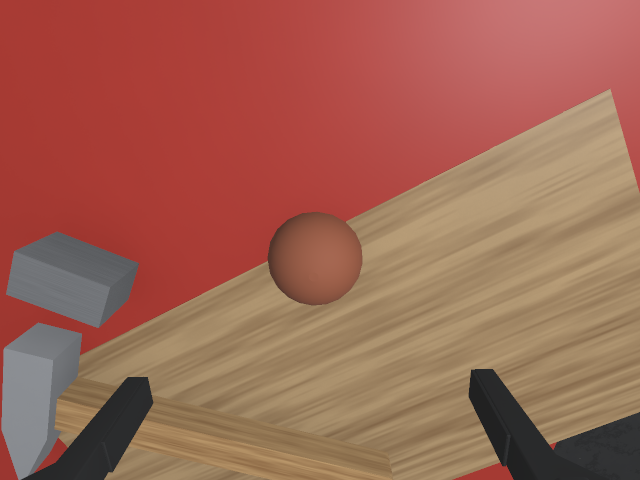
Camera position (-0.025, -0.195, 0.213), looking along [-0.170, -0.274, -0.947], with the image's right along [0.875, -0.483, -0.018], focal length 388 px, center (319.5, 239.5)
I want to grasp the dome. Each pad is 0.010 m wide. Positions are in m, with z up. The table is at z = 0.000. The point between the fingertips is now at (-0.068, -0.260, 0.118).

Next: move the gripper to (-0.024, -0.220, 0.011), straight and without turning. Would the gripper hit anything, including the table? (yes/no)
no

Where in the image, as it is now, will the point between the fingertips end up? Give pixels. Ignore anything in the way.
(353, 152)

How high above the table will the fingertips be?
0.011 m
